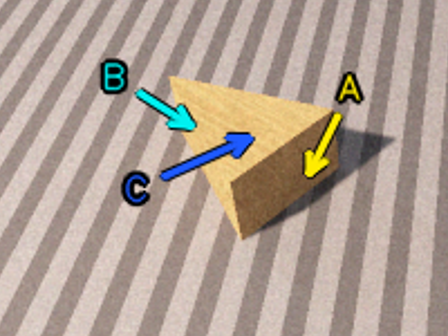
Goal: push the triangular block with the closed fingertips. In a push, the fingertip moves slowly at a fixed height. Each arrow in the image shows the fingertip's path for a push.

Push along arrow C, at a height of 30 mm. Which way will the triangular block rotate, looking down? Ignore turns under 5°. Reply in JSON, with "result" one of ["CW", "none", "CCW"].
{"result": "CCW"}
